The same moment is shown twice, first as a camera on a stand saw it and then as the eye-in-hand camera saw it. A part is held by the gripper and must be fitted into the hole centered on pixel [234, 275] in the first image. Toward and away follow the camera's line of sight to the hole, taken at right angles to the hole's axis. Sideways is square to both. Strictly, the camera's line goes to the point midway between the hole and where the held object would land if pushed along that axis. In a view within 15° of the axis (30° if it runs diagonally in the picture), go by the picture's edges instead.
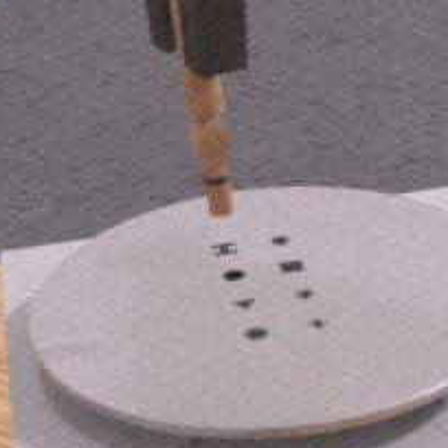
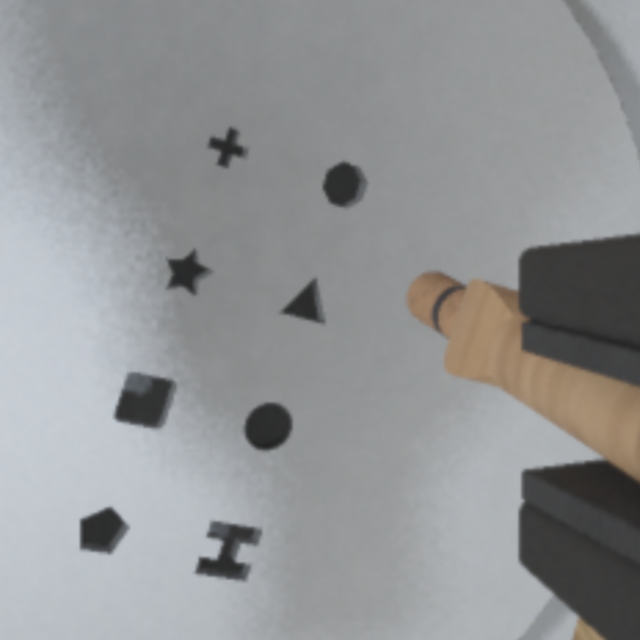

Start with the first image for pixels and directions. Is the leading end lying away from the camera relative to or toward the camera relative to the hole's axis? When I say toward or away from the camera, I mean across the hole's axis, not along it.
Toward

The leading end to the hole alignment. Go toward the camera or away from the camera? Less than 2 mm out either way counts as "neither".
Away

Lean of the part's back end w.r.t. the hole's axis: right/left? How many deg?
2 deg left

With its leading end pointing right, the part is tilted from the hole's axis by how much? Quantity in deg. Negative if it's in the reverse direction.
2
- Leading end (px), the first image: (221, 212)
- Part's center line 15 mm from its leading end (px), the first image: (211, 144)
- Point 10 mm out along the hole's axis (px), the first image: (229, 237)
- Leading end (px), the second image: (430, 296)
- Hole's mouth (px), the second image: (268, 426)
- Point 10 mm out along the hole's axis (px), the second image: (292, 448)
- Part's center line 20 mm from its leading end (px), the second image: (517, 346)
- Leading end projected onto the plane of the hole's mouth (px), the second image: (348, 265)
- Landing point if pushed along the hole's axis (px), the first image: (234, 317)

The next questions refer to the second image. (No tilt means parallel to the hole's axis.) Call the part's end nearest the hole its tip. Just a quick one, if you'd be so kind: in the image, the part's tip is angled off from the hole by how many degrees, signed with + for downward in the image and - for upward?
-4°

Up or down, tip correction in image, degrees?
Down 4°
